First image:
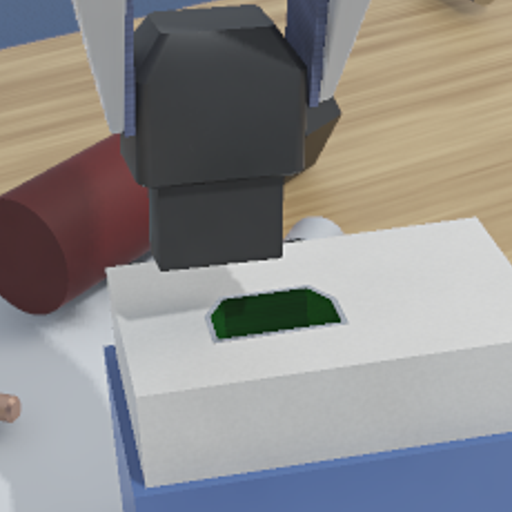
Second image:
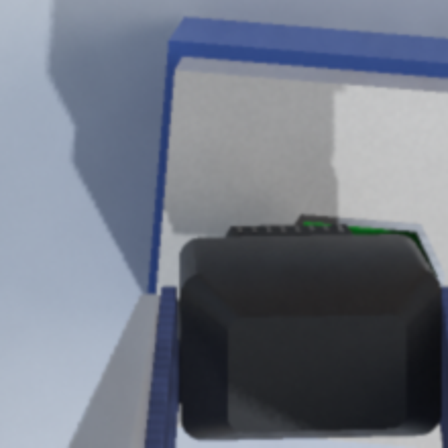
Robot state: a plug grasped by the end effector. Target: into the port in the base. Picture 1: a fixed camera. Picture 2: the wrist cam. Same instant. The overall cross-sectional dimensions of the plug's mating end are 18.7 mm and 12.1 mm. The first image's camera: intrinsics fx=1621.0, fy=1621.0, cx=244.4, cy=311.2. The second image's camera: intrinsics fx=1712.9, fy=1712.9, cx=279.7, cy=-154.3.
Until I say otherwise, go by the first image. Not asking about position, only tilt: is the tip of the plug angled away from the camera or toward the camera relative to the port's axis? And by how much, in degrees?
0 degrees
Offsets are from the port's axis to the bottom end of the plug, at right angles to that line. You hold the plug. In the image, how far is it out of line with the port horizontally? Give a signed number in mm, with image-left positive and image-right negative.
+8.5 mm
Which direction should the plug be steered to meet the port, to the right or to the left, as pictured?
It should be steered to the right.
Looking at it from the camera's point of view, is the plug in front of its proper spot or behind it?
behind
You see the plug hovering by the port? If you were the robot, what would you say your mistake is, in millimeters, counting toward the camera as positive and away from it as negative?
-0.9 mm
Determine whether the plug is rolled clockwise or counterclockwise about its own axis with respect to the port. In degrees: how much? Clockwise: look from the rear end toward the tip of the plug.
Counterclockwise, 5 degrees
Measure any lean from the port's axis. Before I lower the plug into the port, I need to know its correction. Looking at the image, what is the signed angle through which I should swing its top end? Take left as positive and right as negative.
4°
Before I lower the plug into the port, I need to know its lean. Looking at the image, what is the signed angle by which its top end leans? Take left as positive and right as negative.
-4°
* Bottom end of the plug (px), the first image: (212, 248)
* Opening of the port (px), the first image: (272, 312)
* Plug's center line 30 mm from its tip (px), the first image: (210, 59)
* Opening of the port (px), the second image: (356, 279)
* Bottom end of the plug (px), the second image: (288, 278)
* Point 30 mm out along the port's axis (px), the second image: (369, 348)
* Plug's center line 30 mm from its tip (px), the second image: (311, 354)
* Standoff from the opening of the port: 11.2 mm
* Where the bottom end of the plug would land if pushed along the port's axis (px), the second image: (288, 256)
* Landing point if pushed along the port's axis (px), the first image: (217, 313)
